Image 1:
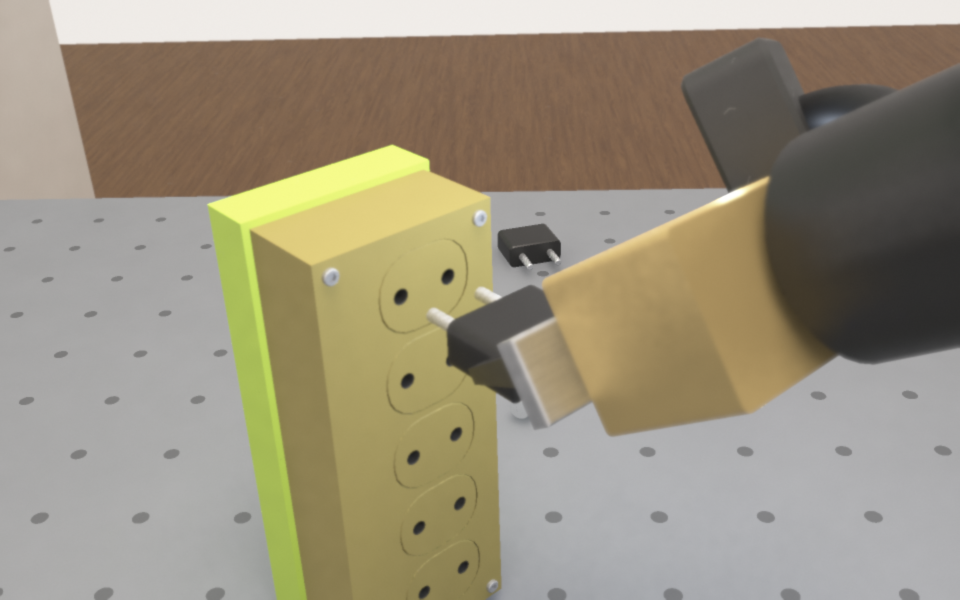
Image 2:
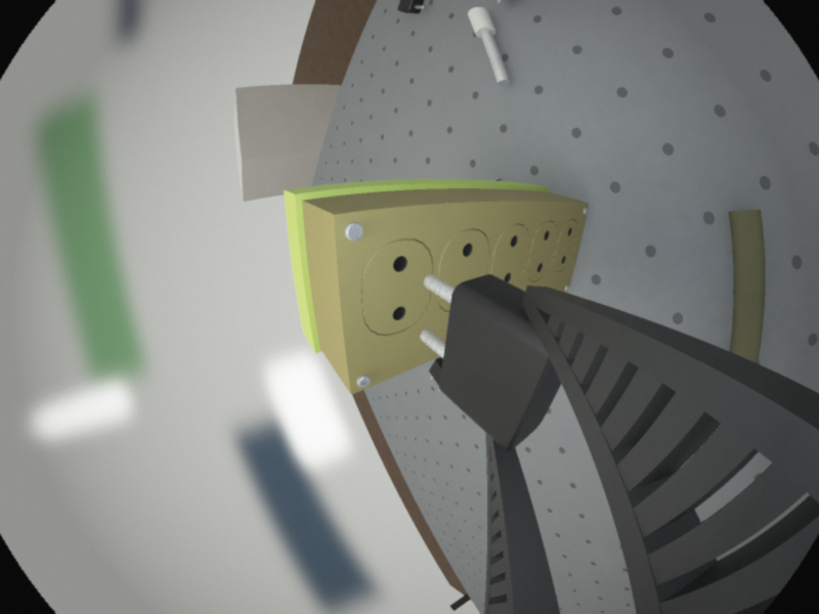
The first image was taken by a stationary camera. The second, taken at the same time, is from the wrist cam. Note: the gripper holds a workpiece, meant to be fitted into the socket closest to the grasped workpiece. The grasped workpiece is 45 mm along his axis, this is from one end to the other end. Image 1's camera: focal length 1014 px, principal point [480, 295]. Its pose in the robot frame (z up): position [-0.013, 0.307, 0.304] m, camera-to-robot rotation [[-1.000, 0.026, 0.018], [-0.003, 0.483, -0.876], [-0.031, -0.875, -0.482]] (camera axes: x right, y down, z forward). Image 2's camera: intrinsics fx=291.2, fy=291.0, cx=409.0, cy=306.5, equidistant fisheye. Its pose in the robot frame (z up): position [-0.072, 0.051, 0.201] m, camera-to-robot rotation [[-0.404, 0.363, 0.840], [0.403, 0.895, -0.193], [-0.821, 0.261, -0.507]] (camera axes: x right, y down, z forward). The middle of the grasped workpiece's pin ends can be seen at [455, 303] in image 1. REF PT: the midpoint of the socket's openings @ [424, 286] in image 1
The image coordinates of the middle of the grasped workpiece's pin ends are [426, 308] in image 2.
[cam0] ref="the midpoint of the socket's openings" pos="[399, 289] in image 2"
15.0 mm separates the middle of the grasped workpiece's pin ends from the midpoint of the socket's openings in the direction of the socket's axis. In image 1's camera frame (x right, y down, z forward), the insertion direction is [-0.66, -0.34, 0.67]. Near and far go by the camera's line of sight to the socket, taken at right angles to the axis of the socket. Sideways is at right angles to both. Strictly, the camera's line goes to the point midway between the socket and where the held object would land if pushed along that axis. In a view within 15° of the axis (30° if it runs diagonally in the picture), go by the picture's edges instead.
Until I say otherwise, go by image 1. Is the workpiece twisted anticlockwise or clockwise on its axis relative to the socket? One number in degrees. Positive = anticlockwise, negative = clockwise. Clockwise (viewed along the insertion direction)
0
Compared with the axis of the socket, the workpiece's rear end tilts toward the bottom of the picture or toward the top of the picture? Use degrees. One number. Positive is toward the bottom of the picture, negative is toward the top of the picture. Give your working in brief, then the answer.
Leading end at [455, 303]
20 mm back along its center line: [498, 327]
If it were straight, that would be at [499, 327]
The difference has a component of 0.5 px toward the bottom of the picture
At about 3.41 px/mm, that's 0.5 / 3.41 = 0.1 mm
Its rear end leans asin(0.1 / 20) = 0° that way
=> 0
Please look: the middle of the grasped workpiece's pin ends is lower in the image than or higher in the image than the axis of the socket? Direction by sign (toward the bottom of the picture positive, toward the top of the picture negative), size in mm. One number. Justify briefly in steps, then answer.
Leading end at [455, 303], socket at [424, 286]
Gap along the axis ≈ 15.0 mm
Pushed straight in, it lands at [424, 286]
Its miss has a component of 0.1 px toward the bottom of the picture
Scale that way ≈ 3.16 px/mm
Offset = 0.1 / 3.16 = 0.0 mm
=> 0.0
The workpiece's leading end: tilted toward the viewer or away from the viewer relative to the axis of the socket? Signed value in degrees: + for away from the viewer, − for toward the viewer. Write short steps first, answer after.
If it were straight, the workpiece would be seen about 47° from end-on
It's seen about 47° from end-on
Its rear end leans 47 - 47 = 0°
=> 0
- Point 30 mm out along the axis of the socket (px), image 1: [487, 320]
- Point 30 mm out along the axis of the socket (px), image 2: [459, 332]
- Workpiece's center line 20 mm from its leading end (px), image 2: [472, 342]
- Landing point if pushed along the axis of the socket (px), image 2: [399, 289]
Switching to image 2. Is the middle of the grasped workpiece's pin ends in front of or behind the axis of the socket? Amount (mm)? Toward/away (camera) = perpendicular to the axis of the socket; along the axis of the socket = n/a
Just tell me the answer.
0.0 mm
